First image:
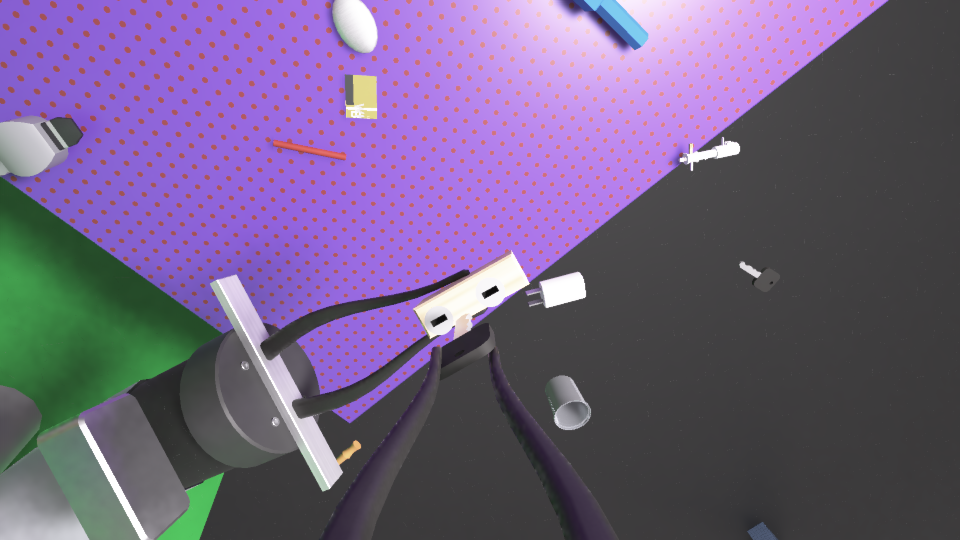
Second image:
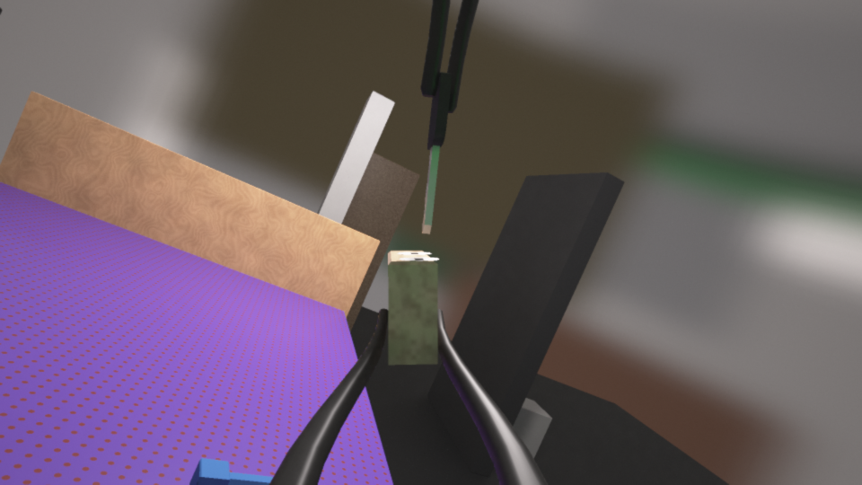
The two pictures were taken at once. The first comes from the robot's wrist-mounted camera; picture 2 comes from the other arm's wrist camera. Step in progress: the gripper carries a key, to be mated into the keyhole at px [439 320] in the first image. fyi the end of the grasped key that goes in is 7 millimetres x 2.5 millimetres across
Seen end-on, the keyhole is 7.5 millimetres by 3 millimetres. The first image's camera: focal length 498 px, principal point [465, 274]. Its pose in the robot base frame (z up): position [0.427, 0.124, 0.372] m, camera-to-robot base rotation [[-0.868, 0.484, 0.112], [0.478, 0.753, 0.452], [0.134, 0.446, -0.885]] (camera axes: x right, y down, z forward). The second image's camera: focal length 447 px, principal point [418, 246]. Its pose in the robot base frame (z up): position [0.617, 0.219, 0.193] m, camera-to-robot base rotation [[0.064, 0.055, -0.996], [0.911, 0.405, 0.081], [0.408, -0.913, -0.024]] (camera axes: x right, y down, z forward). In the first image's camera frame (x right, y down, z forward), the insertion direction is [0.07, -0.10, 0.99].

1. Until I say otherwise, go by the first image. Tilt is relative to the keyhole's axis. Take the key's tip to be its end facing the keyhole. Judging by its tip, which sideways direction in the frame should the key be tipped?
Right

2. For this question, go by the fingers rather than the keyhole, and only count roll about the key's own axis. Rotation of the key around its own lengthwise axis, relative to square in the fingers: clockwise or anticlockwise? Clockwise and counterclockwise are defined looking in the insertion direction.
Anticlockwise

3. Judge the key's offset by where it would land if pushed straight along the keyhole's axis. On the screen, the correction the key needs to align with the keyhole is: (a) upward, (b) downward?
(b) downward

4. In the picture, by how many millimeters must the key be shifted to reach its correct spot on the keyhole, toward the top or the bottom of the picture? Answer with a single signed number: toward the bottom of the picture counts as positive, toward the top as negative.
+3.1 mm

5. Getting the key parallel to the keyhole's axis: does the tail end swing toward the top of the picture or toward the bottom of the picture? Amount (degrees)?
5.0° up

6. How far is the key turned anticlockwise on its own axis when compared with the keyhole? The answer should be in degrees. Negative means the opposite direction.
1.2

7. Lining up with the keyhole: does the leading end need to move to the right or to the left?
Left

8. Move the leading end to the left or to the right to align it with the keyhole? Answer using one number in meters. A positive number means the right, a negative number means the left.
-0.0119

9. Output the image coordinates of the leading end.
[464, 317]

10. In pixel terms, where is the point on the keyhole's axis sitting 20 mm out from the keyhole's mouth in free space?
[432, 330]

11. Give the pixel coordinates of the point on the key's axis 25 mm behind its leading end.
[463, 335]

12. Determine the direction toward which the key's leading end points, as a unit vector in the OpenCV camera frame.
[0.02, -0.19, 0.98]

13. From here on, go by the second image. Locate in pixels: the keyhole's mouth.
[419, 259]

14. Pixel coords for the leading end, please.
[426, 233]

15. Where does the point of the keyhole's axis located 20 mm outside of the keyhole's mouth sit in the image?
[419, 197]

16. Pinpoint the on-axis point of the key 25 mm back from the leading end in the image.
[433, 162]

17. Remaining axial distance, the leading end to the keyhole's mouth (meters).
0.0080 m

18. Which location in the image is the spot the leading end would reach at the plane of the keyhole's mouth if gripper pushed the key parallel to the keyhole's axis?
[425, 256]

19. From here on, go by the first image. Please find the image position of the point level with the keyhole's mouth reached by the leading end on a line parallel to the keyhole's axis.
[466, 314]

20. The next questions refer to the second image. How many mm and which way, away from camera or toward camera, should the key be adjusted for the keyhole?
12.1 mm toward the camera.

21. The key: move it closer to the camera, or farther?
Closer
